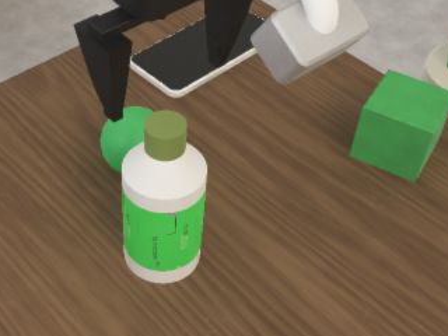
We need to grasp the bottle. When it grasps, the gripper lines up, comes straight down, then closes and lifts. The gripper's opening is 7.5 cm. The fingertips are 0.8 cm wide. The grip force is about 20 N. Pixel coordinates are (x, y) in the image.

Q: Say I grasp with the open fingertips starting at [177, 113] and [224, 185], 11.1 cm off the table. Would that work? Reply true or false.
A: false
